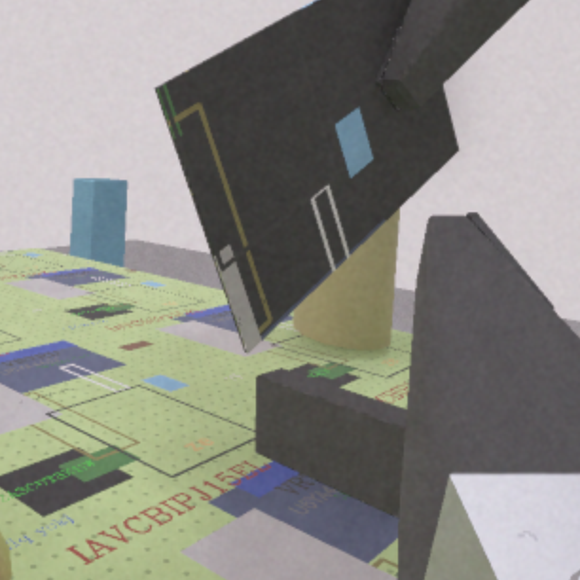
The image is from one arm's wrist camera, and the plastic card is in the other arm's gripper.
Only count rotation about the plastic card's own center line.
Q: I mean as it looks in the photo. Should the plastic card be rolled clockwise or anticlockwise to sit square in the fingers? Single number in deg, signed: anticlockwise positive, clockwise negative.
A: -1
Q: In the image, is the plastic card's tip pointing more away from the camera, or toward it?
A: toward
